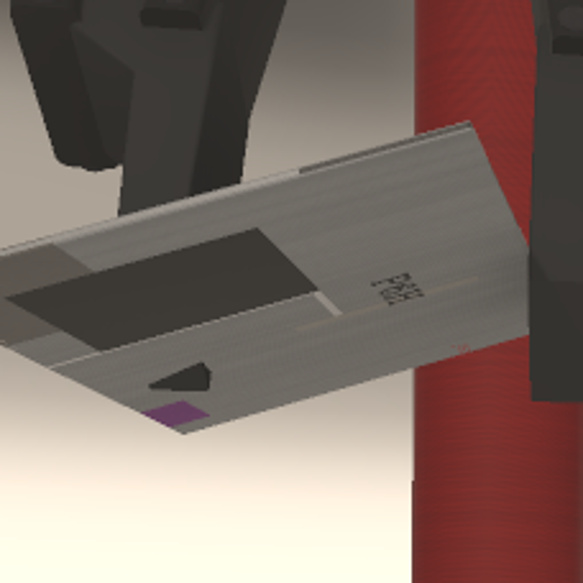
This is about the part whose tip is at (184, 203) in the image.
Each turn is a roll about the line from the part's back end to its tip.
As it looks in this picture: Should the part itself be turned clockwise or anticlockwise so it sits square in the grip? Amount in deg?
17.8° clockwise

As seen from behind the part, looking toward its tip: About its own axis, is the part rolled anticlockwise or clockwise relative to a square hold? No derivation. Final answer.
Clockwise
